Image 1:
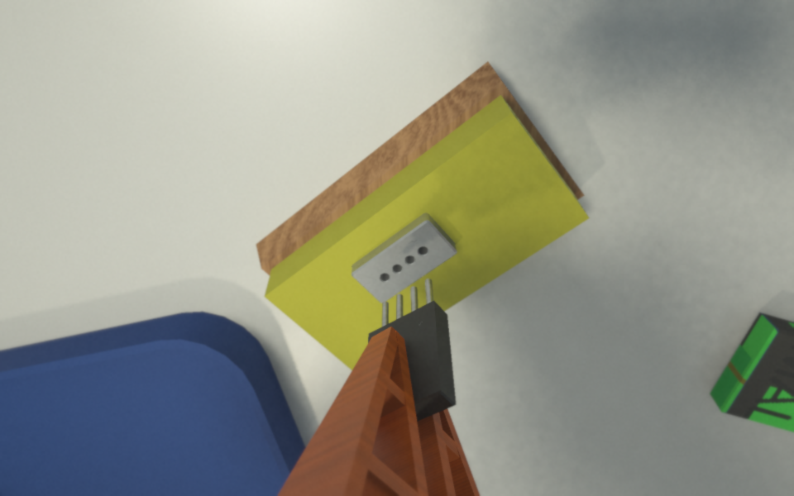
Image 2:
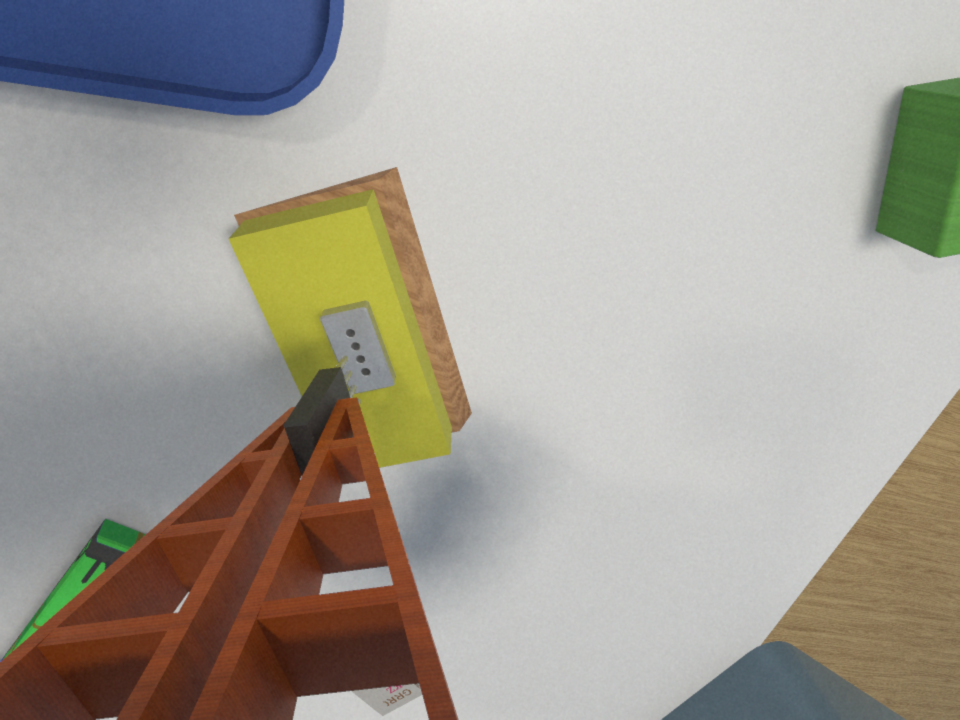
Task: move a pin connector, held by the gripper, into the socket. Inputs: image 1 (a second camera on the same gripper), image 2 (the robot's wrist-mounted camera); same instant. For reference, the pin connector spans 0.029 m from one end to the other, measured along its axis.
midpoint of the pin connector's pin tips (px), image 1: (406, 292)
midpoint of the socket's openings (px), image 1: (403, 264)
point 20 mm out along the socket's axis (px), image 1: (408, 324)
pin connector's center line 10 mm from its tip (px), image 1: (407, 329)
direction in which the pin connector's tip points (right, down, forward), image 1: [0.01, -0.62, 0.78]
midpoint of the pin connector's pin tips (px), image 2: (351, 380)
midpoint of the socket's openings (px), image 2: (358, 353)
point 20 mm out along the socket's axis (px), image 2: (342, 405)
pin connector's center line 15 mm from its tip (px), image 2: (331, 418)
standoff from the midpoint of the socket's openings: 10.6 mm
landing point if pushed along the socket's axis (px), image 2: (359, 354)
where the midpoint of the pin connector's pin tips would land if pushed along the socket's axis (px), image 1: (404, 263)
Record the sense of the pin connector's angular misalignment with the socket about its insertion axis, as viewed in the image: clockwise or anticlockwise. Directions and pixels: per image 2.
clockwise
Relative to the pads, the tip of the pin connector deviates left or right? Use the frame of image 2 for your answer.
right
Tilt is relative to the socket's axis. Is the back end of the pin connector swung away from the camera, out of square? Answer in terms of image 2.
No
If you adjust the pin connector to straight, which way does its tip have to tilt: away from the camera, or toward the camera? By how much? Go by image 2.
Toward the camera, 3 degrees
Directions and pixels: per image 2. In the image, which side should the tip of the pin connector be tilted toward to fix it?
Left
